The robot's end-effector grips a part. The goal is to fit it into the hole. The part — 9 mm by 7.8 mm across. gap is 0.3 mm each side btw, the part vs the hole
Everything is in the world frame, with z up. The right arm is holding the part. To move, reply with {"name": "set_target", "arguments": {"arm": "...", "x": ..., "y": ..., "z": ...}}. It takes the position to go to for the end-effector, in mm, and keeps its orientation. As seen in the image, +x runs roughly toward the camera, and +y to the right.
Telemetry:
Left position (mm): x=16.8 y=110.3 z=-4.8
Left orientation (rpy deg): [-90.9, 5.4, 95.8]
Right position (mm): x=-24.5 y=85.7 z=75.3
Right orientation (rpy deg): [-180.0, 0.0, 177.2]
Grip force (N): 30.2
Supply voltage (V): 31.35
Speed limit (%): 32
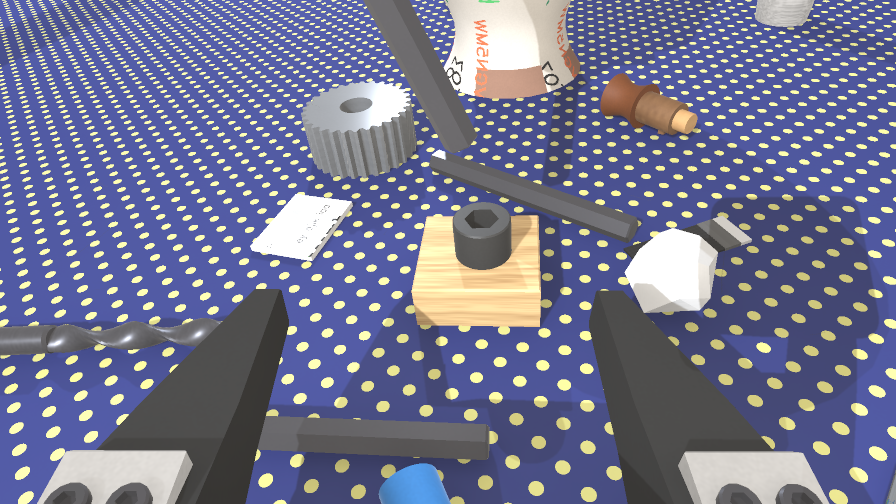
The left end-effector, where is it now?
x=16.8 y=110.3 z=-4.8

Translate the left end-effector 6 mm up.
{"name": "set_target", "arguments": {"arm": "left", "x": 16.8, "y": 110.3, "z": 1.2}}
